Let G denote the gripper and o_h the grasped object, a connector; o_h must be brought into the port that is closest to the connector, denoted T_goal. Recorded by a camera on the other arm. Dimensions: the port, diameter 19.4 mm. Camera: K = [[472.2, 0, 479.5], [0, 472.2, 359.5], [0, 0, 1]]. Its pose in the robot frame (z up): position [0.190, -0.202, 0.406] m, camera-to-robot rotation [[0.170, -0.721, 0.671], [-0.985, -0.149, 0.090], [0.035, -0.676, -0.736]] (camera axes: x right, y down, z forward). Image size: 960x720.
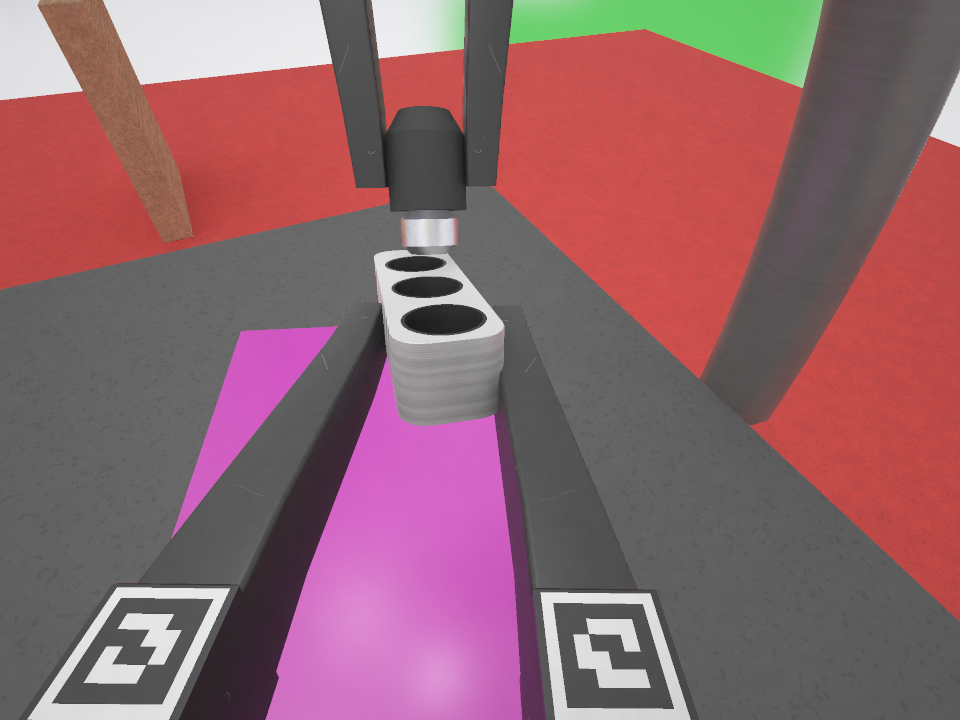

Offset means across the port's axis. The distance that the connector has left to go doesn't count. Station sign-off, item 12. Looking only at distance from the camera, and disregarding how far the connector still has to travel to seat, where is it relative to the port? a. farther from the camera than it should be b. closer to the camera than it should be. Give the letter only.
b
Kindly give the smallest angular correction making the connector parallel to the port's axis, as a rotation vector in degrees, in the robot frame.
[3, -10, 0]
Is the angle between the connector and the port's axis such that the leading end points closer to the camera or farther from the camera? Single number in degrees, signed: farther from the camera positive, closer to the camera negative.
-10
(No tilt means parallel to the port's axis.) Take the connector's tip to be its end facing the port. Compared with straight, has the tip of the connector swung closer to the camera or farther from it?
closer
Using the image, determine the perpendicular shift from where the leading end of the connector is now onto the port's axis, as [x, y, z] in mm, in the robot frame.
[1.0, 5.8, -1.0]
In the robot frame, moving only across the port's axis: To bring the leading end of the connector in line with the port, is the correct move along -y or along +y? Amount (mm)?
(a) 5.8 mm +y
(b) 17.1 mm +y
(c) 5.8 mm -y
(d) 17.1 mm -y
a
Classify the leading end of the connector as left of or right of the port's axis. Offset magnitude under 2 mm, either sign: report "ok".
right
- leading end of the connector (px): (430, 253)
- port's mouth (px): (415, 263)
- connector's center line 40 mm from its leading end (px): (424, 124)
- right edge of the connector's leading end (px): (449, 253)
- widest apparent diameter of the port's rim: 56 px
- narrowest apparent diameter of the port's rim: 14 px
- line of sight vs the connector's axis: 87°
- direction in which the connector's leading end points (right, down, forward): [0.02, 0.96, 0.28]
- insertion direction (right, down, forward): [0.00, 0.90, 0.44]
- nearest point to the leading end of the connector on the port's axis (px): (415, 252)
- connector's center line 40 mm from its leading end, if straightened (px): (424, 122)
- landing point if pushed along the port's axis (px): (431, 265)
